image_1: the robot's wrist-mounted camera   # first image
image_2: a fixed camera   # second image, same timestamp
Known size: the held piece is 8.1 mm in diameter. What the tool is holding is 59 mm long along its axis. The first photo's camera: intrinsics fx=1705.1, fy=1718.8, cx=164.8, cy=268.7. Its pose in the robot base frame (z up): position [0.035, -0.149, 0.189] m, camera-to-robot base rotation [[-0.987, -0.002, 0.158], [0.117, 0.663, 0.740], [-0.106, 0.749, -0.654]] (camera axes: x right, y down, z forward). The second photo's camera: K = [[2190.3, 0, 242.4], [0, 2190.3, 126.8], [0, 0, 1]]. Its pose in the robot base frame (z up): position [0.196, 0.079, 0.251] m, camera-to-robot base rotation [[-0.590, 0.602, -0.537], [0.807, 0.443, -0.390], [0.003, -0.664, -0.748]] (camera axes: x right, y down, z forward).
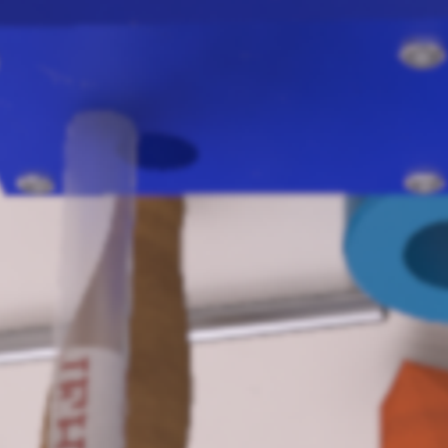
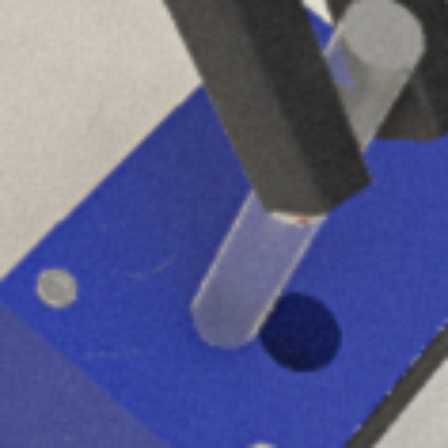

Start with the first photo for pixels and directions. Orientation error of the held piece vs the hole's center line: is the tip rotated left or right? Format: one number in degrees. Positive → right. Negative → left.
-2
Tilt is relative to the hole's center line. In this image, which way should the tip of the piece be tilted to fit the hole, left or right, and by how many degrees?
Right, 2 degrees
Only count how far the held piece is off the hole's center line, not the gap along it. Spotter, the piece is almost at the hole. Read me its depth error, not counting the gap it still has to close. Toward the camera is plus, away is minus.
+6.4 mm
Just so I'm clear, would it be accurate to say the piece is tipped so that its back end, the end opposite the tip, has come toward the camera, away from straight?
Yes
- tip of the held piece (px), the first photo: (102, 125)
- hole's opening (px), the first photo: (157, 152)
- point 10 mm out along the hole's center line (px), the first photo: (151, 228)
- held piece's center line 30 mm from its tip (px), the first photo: (90, 365)
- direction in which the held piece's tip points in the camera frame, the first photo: [0.03, -0.91, 0.41]
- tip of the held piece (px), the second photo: (223, 319)
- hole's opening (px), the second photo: (299, 332)
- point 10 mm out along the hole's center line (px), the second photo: (324, 296)
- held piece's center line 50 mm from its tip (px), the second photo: (353, 85)
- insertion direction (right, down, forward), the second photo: [-0.26, 0.49, 0.83]
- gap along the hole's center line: 0.3 mm
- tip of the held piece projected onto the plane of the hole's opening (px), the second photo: (222, 320)
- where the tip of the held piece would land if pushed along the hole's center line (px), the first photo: (102, 123)
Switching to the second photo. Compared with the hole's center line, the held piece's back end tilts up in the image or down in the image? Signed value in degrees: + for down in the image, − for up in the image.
-3
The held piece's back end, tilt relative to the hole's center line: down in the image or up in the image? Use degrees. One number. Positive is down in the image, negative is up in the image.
-3
